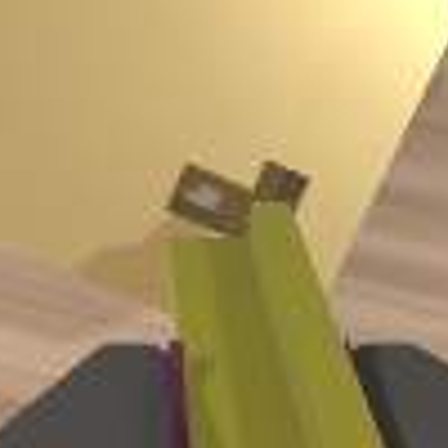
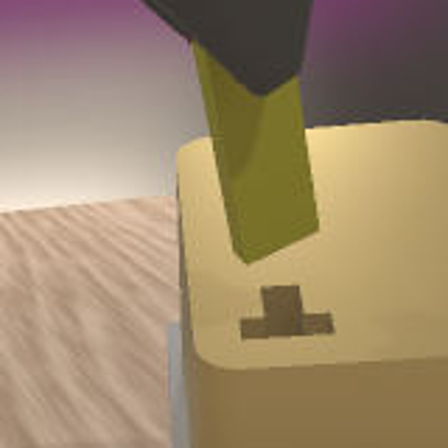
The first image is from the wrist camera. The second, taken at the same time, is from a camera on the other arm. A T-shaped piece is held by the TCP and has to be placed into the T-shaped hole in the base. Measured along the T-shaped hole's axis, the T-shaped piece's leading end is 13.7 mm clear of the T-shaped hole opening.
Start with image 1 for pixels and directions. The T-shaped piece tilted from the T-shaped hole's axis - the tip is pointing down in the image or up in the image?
Up
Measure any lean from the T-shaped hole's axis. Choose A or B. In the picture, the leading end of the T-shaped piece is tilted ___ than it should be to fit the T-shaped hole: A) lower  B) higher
B
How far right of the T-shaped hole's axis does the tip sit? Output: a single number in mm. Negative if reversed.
-1
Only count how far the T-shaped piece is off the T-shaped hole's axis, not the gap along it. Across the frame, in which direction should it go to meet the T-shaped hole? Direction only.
right
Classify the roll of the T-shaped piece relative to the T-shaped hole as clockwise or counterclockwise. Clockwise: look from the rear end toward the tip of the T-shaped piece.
Counterclockwise
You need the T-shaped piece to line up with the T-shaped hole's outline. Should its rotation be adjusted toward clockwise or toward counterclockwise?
It should be adjusted toward clockwise.
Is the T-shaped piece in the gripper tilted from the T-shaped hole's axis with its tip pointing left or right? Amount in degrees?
Left, 1°
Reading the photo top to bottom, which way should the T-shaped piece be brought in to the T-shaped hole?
Toward the top
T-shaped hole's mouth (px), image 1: x=230, y=209
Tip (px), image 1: x=227, y=255
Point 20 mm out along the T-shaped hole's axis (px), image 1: x=244, y=238
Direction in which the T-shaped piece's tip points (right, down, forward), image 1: [0.01, -0.37, 0.93]
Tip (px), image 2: x=263, y=231
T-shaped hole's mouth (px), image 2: x=283, y=310
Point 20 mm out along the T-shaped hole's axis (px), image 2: x=285, y=190
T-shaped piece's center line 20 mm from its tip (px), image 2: x=241, y=112
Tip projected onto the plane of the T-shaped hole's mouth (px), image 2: x=262, y=312
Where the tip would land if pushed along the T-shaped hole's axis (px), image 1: x=219, y=234
